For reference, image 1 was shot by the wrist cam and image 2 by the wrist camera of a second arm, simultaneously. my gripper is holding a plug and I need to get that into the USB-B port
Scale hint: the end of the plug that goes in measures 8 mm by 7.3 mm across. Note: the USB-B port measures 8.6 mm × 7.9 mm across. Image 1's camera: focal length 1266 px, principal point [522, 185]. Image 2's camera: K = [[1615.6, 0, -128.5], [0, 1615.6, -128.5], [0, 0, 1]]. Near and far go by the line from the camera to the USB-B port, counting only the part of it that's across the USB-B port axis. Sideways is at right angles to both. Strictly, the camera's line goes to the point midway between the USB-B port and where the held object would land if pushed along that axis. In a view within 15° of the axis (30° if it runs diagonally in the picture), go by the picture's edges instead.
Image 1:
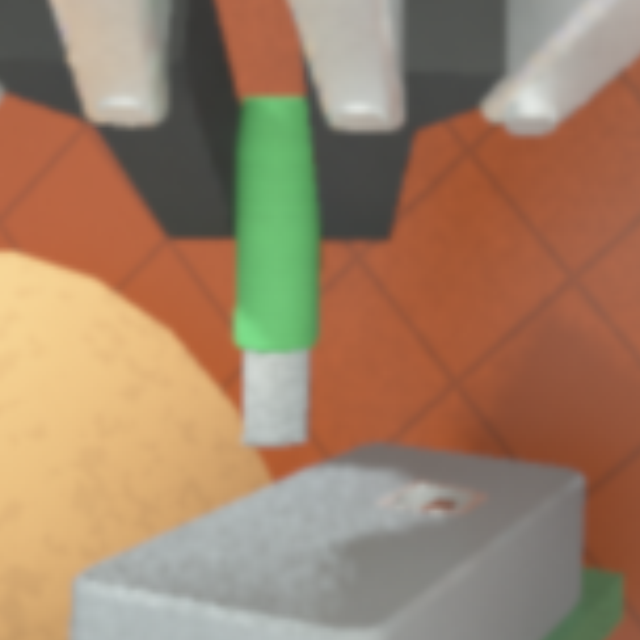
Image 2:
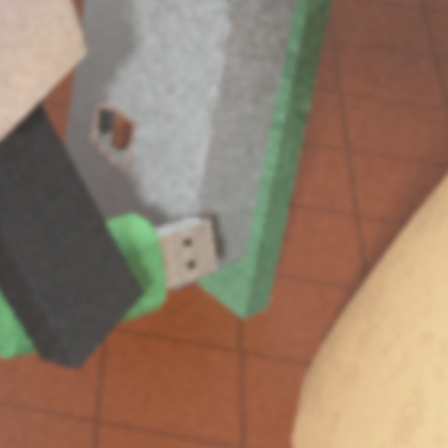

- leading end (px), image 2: [198, 242]
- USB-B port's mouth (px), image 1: [436, 498]
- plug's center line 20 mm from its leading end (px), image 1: [278, 274]
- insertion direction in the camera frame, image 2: [0.82, -0.19, 0.54]
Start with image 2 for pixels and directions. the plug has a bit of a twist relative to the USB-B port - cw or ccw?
ccw
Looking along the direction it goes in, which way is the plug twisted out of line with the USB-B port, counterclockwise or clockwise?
It's twisted 27° counterclockwise out of line.
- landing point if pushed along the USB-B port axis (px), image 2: [211, 236]
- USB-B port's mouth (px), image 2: [114, 134]
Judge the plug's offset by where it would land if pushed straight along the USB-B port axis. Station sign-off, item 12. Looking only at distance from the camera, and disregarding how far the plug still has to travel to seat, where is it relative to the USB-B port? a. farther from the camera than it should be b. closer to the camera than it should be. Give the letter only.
b
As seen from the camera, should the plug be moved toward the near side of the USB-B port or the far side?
far
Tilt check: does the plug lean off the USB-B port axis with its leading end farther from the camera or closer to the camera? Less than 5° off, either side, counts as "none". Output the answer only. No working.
none
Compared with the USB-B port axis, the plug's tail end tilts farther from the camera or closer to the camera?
closer
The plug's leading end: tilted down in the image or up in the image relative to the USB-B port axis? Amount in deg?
3° down
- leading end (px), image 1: [276, 436]
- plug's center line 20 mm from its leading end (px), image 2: [105, 275]
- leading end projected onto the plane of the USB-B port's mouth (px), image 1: [275, 460]
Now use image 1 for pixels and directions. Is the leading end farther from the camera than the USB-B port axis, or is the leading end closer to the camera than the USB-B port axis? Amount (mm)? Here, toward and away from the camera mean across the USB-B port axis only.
15.7 mm farther
